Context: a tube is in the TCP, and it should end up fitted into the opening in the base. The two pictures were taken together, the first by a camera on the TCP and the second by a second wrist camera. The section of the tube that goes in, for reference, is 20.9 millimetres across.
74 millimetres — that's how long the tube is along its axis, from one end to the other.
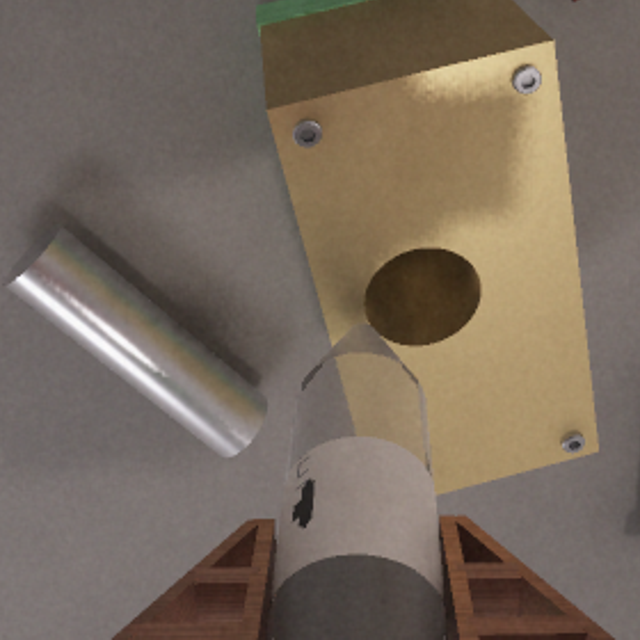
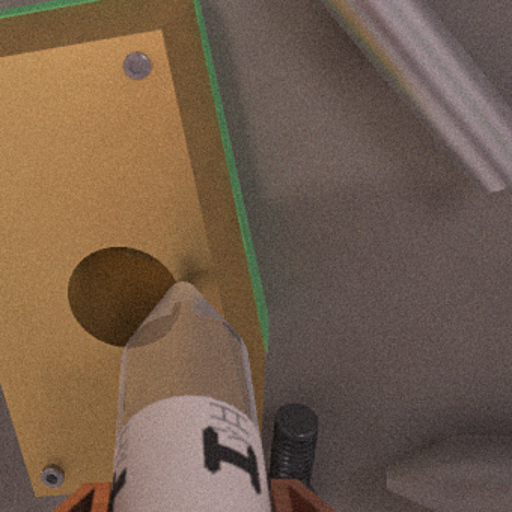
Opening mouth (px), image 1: (423,298)
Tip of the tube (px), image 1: (362,335)
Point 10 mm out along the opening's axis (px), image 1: (434,334)
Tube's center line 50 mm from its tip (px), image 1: (358,584)
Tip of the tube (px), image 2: (182,293)
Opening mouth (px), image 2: (123,298)
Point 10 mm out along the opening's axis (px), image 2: (112,329)
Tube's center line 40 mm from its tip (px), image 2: (189,473)
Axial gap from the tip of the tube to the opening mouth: 3.7 mm
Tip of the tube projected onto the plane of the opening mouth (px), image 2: (184,282)
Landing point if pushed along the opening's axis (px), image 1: (359,322)
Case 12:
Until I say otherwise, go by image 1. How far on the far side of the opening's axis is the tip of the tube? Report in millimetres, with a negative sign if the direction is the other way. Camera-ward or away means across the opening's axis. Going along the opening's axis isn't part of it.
+1.4
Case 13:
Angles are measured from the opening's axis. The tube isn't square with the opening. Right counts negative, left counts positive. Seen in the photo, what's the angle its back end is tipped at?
7.4°
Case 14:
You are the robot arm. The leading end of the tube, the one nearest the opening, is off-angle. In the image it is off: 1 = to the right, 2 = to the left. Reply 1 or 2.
1
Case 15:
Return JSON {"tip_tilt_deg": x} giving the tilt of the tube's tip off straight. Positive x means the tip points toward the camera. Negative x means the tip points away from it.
{"tip_tilt_deg": -6.0}
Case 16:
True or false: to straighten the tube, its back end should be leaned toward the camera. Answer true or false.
false
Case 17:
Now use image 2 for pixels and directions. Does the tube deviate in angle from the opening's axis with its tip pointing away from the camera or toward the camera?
Toward
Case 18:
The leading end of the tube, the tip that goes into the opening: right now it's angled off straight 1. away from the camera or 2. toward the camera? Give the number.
2
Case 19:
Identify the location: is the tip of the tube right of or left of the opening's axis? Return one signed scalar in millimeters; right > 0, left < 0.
+10.4
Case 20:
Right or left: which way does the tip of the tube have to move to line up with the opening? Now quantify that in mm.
Left, 10.4 mm
